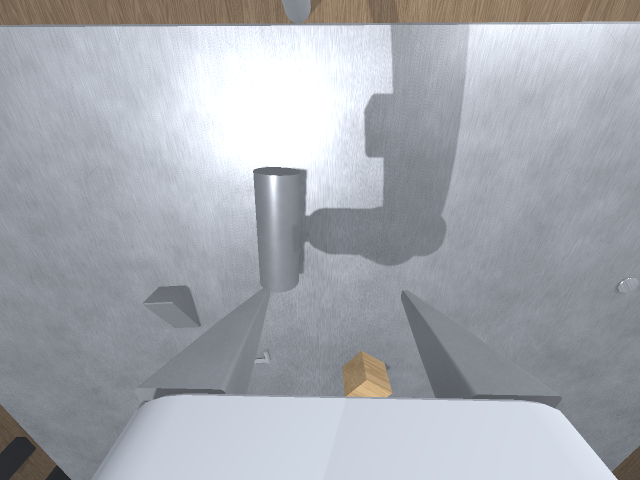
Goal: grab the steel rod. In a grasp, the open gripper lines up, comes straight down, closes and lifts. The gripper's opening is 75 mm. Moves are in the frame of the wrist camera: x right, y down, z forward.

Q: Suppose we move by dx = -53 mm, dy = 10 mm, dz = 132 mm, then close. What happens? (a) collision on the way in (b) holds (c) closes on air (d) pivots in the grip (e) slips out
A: d
